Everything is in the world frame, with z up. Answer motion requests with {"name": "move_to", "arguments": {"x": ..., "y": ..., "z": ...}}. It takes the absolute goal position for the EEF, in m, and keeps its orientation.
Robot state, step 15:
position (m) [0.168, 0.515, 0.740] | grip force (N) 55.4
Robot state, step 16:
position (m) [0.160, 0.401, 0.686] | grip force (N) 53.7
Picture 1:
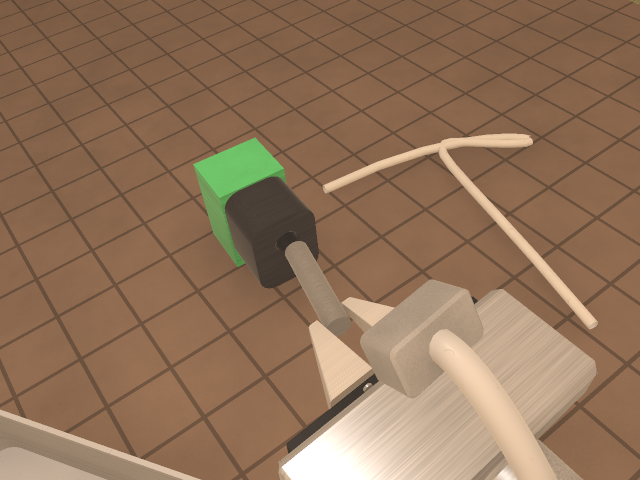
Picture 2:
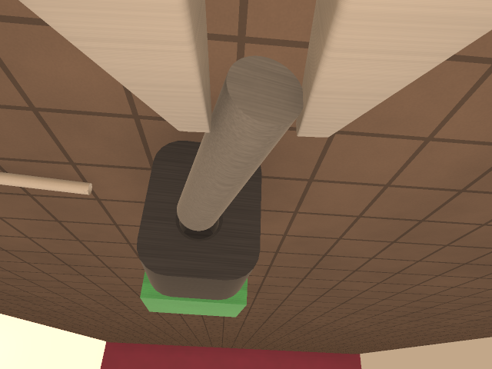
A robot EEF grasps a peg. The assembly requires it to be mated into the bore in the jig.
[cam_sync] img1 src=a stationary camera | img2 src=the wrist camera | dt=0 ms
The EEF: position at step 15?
[0.168, 0.515, 0.740]
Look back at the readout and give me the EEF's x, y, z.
[0.160, 0.401, 0.686]
